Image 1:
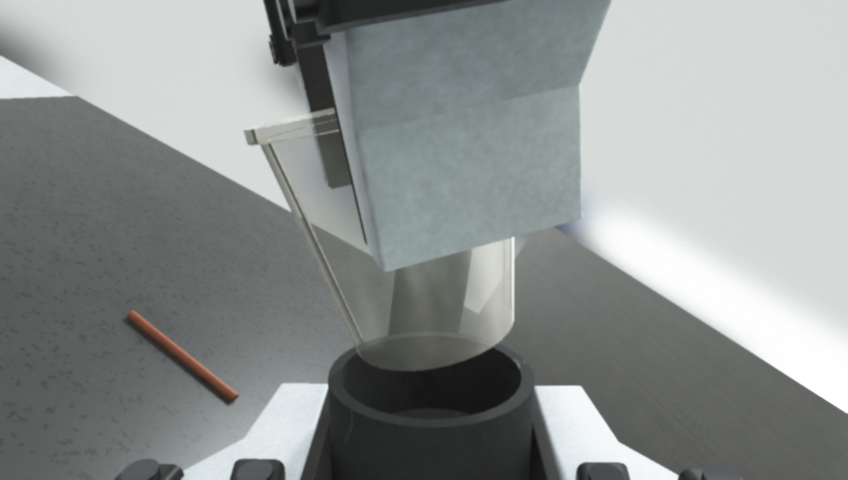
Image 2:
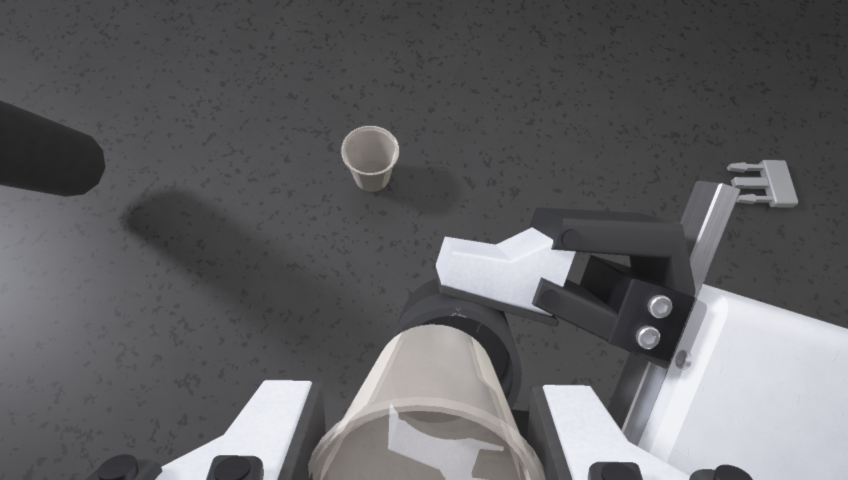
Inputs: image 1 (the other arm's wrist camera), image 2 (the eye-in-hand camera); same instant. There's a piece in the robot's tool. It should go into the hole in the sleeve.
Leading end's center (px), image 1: (434, 328)
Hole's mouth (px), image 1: (431, 370)
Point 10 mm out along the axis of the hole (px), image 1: (431, 311)
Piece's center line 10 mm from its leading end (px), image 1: (422, 271)
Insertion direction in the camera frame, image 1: [-0.01, 0.97, 0.24]
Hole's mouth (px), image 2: (452, 374)
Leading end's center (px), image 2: (434, 376)
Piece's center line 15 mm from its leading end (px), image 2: (431, 420)
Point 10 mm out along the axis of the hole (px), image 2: (451, 392)
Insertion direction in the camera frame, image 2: [0.05, -0.14, 0.99]
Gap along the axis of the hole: 5 mm
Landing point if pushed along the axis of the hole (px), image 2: (435, 367)
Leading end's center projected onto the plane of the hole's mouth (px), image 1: (434, 359)

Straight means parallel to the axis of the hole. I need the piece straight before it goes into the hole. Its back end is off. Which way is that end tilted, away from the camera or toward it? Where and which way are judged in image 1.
Toward the camera.

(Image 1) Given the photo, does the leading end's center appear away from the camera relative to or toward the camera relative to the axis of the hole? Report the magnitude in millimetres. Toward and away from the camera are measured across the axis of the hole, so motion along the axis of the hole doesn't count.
4 mm away

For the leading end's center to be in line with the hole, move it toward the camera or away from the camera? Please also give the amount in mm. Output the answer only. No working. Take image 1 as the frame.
4 mm toward

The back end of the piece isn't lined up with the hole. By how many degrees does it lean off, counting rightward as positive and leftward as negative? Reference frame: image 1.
-12°

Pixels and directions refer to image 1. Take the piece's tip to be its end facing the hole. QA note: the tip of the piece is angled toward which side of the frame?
Right

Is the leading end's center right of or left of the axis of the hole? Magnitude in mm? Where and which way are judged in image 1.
1 mm right

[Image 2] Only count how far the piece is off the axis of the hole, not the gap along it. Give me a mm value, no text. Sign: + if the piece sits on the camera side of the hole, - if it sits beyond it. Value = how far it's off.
2

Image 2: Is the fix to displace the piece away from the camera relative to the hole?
Yes
